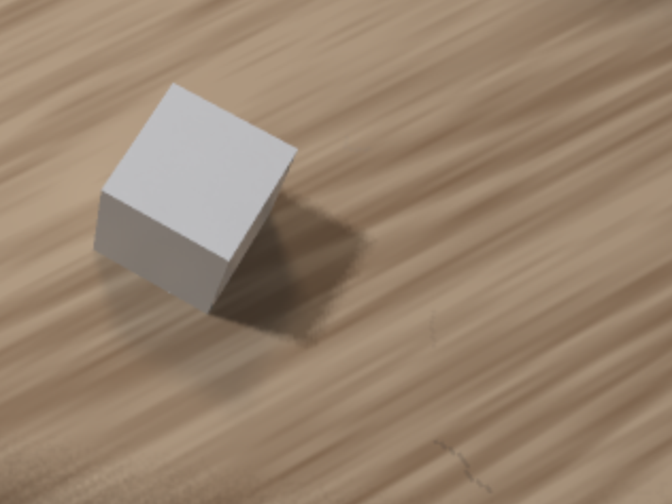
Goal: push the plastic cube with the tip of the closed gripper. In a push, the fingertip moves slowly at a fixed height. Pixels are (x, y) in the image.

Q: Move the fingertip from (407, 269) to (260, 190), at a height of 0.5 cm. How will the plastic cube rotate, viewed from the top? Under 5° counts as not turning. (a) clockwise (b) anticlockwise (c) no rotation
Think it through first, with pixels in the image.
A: In the image, it goes mostly left.
The center of mass is at (190, 201). Projected to the push's height, it's at (186, 216).
The push's line passes above the center of mass.
Pushing left, above the center of mass, turns it counterclockwise.
Answer: b
